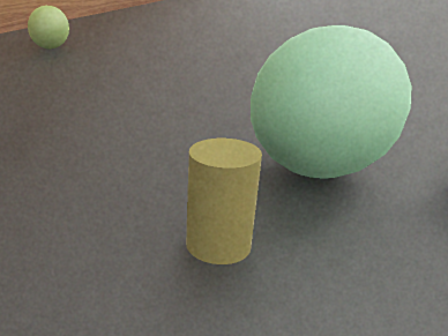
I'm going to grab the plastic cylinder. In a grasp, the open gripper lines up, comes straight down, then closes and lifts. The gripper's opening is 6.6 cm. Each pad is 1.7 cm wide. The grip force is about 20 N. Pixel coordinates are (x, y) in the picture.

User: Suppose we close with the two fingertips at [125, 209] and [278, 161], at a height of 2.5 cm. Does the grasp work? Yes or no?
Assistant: Yes
